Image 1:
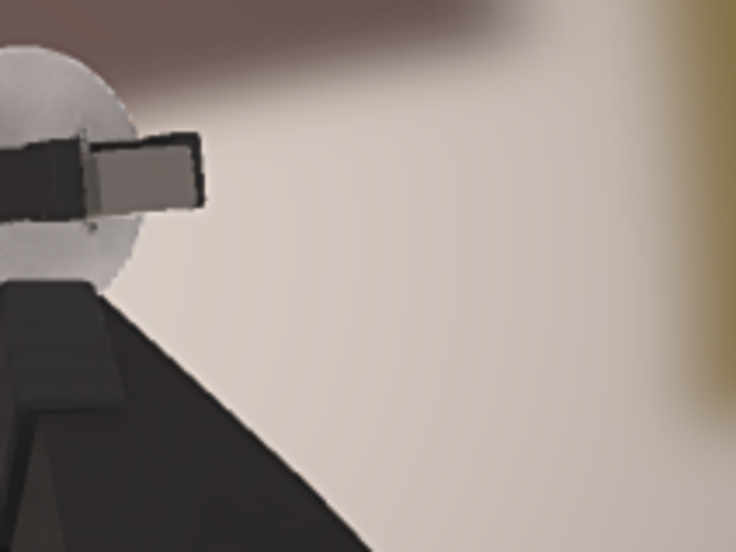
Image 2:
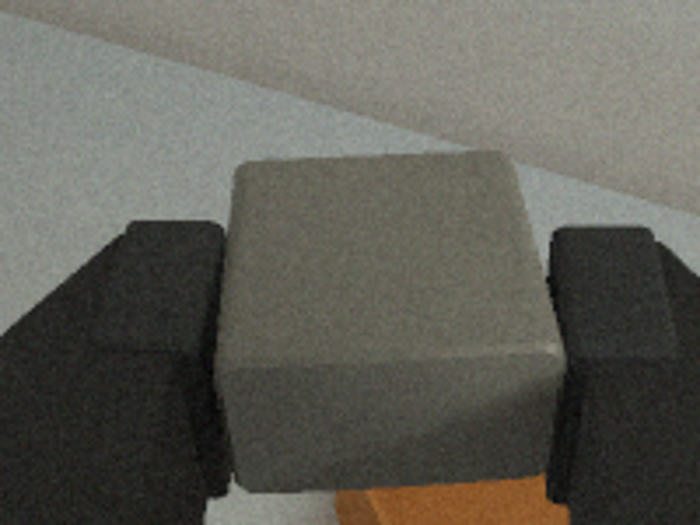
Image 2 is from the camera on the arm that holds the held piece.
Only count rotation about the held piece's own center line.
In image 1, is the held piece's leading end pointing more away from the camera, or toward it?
toward
